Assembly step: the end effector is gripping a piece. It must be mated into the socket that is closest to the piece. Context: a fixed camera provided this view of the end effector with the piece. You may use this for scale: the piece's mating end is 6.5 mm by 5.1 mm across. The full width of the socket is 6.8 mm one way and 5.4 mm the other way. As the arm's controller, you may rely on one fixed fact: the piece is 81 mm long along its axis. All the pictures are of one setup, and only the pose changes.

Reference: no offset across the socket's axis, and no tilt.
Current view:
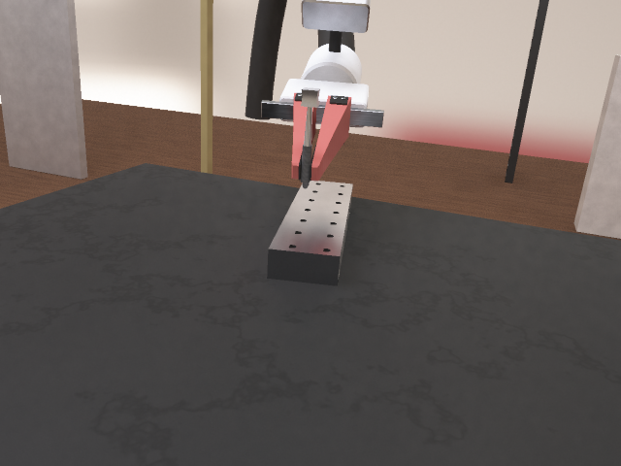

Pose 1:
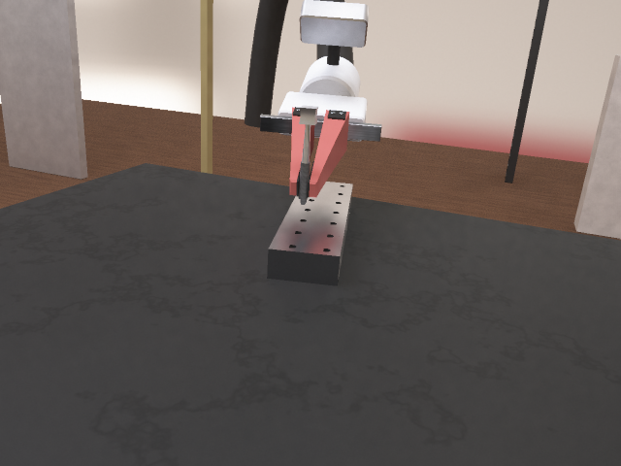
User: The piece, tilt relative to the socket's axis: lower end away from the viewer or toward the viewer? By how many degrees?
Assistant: Toward, 1.1°
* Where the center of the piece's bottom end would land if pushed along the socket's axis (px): [301, 221]
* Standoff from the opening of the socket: 14.9 mm

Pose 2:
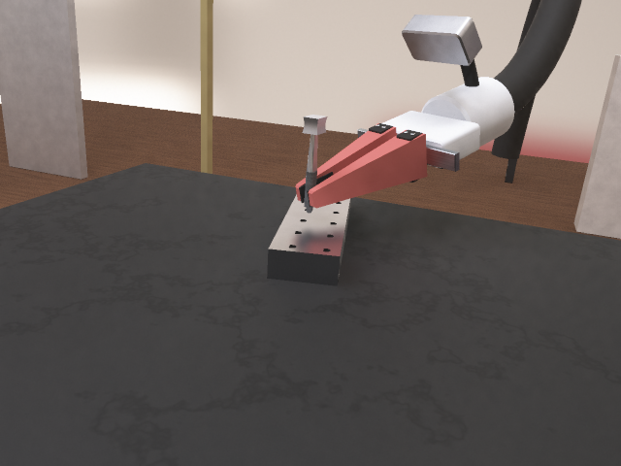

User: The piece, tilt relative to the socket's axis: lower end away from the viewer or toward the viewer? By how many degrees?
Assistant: 0.0°
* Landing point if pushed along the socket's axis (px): [308, 220]
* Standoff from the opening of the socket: 7.6 mm
